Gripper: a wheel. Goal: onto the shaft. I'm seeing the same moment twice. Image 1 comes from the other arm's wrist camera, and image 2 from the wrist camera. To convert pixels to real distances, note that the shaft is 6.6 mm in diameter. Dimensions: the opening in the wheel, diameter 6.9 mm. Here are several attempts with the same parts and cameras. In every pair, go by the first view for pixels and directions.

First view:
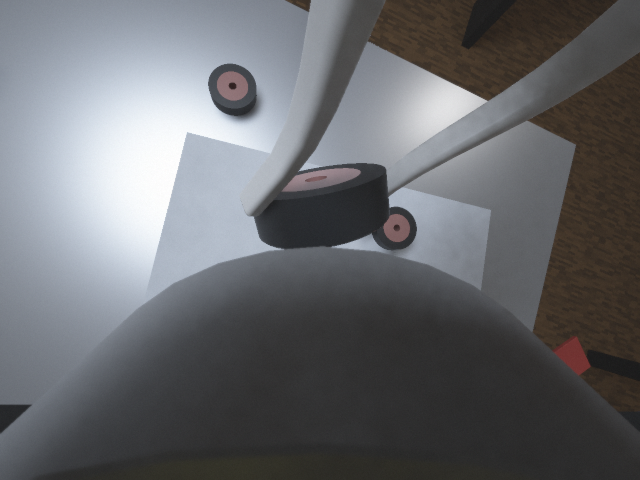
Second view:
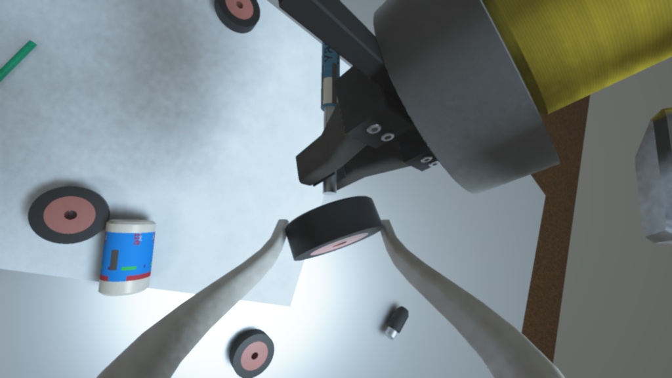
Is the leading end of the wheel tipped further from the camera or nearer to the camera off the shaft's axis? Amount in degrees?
further, 17°
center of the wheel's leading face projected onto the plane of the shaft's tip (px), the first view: (323, 252)

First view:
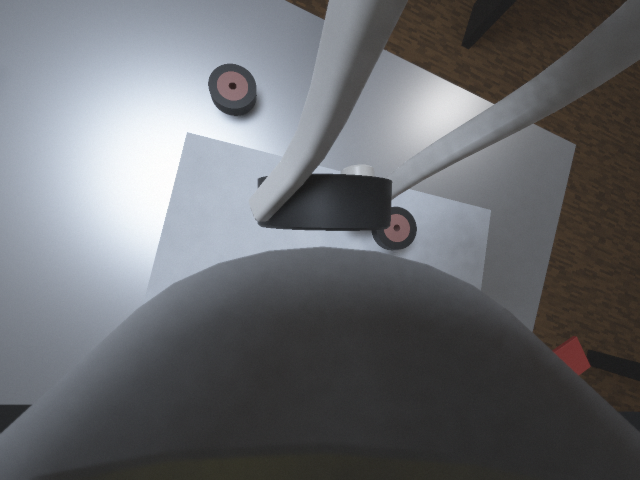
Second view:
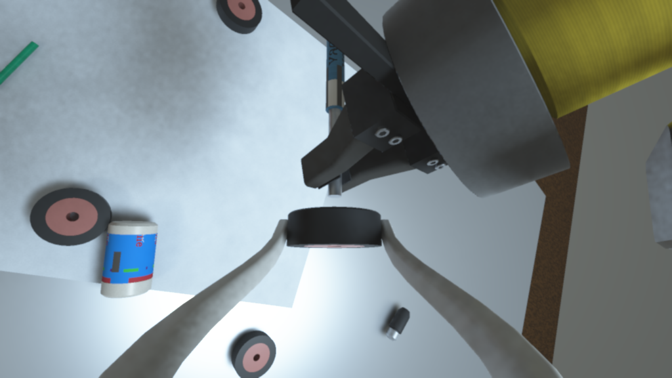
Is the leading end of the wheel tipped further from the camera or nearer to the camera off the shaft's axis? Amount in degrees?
0°
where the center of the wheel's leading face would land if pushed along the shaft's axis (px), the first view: (323, 252)

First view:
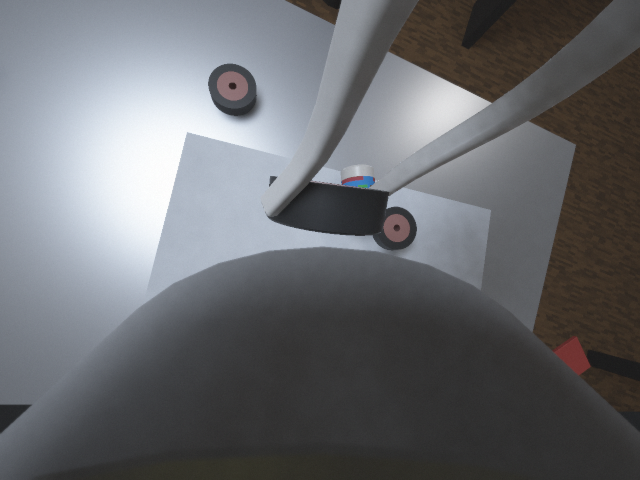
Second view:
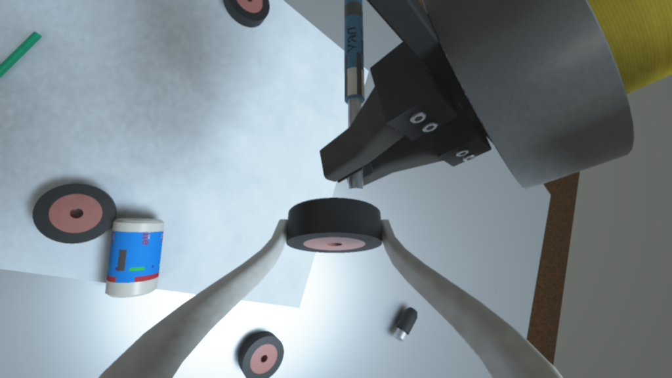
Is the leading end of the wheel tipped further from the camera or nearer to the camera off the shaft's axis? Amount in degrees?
further, 6°
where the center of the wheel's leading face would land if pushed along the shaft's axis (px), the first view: (323, 248)

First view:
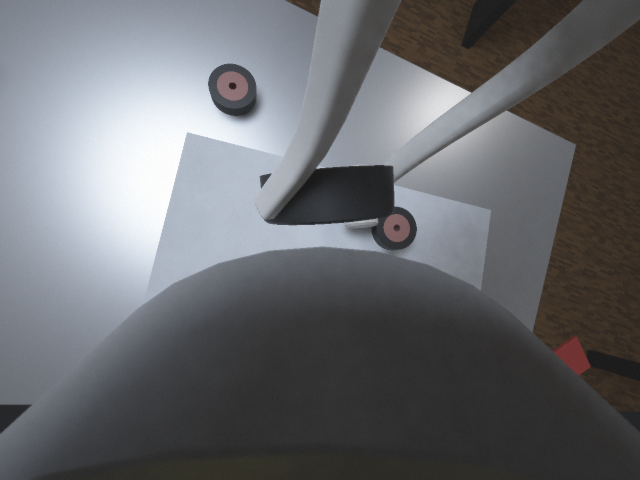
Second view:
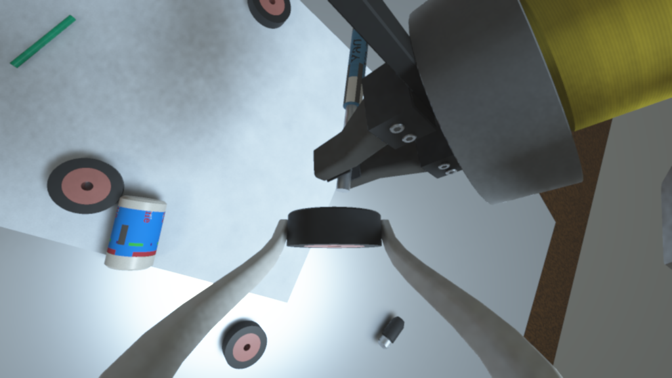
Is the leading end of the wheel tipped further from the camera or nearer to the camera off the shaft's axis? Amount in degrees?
further, 4°
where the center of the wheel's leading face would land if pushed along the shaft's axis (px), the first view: (328, 252)
